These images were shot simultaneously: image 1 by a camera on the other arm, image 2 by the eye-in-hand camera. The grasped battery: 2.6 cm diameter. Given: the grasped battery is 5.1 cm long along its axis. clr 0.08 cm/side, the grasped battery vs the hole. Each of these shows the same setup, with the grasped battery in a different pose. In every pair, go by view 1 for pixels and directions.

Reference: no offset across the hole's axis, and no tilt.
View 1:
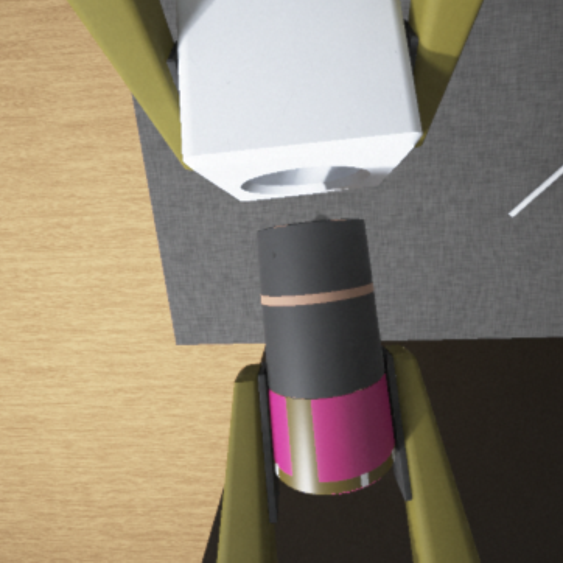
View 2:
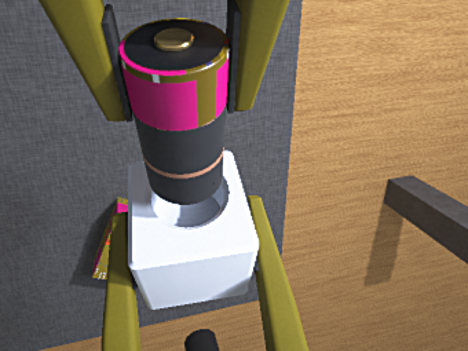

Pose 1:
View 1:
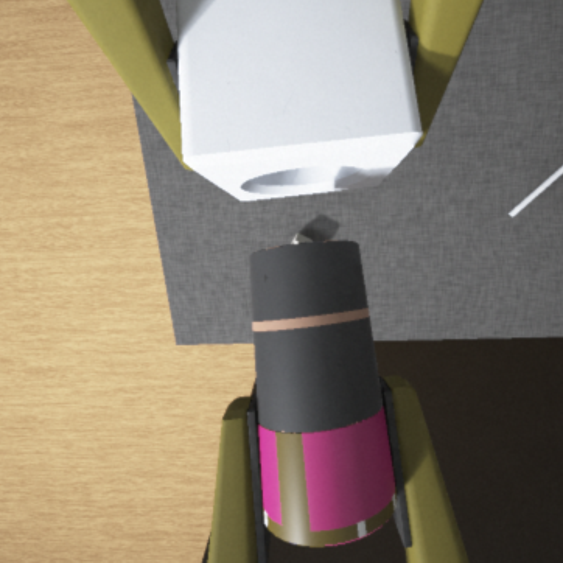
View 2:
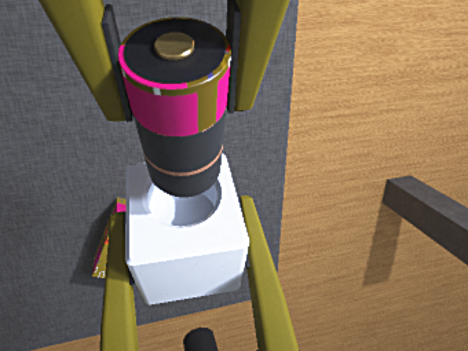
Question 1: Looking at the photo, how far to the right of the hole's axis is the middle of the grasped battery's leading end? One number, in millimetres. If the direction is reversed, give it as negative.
-2.1
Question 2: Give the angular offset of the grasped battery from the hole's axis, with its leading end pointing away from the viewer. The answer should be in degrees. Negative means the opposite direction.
+7
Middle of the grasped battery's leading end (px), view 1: (304, 250)
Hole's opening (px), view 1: (305, 182)
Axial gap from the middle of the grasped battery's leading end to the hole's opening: 16.2 mm

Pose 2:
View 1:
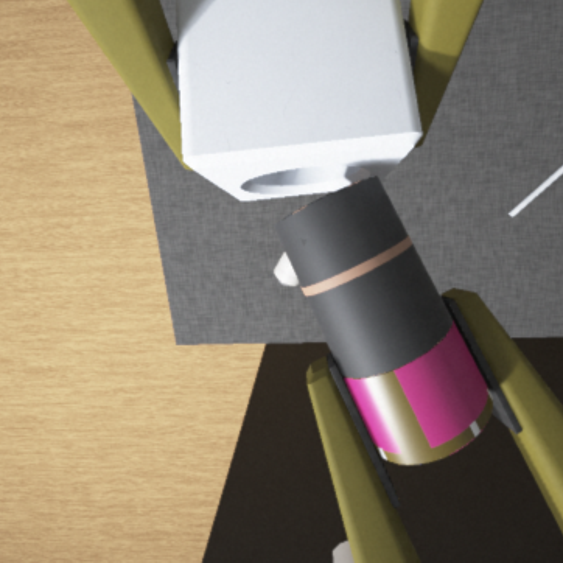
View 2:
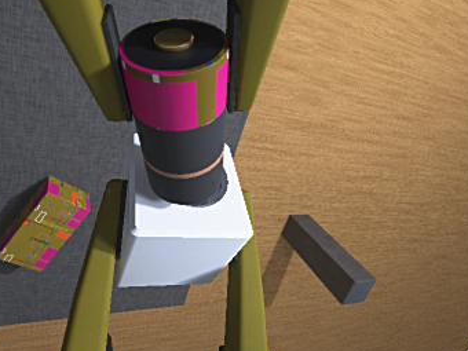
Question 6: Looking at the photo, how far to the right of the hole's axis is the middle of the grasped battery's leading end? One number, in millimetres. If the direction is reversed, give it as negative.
+4.1
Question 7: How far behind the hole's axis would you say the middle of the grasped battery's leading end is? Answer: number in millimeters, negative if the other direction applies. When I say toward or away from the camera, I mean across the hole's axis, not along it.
-6.0
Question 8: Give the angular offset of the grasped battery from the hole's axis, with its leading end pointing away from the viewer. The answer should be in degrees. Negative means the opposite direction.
-1
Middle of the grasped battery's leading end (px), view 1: (325, 201)
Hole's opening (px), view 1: (305, 182)
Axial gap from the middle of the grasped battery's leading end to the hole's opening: 6.1 mm

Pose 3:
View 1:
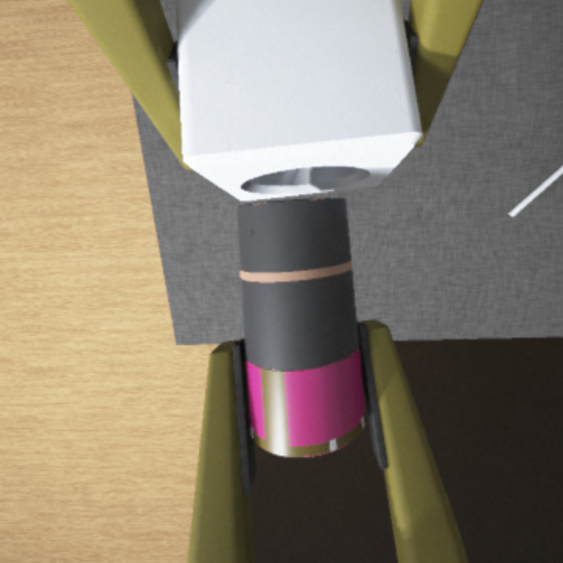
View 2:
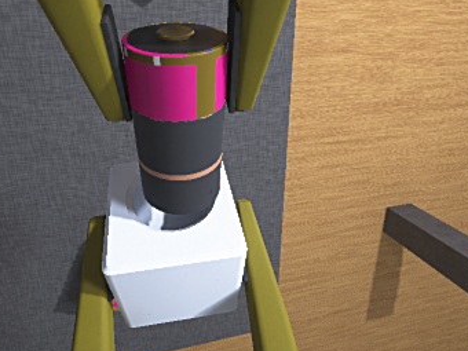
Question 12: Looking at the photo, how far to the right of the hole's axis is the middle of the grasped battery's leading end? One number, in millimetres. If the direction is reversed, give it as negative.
-3.8
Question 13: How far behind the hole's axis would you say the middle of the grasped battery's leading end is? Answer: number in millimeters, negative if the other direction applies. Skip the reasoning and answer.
-1.3
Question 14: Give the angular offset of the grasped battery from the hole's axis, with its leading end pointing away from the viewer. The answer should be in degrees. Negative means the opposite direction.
-5
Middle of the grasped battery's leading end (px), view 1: (291, 202)
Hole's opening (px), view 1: (305, 182)
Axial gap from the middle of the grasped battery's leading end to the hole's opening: 4.7 mm

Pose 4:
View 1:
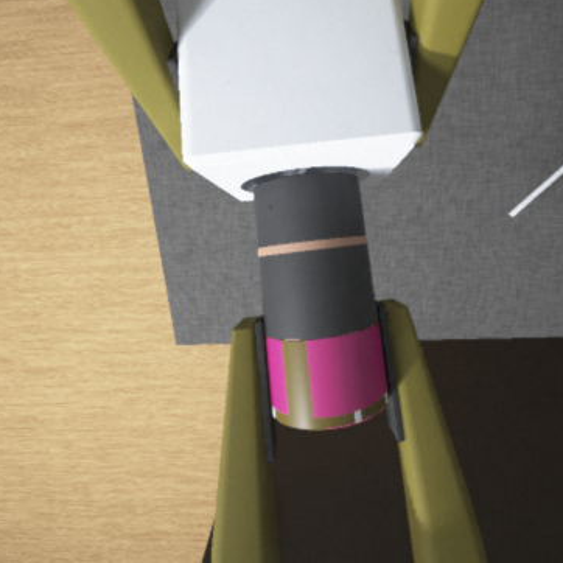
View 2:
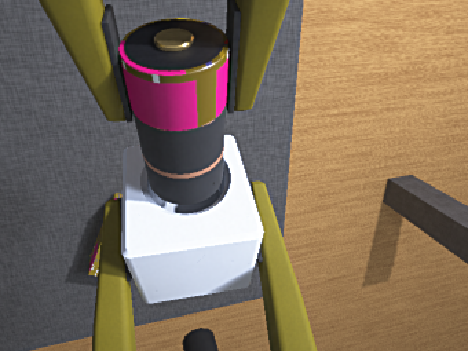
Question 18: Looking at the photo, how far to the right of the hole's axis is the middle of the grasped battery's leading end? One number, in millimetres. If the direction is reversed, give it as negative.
0.0
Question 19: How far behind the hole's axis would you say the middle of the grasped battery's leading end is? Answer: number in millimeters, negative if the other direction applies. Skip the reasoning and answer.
+0.8
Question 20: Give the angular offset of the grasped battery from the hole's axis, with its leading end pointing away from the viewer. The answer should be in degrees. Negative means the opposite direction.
0
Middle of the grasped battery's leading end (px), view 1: (305, 183)
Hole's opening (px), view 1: (305, 182)
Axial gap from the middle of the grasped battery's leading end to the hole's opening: 0.2 mm
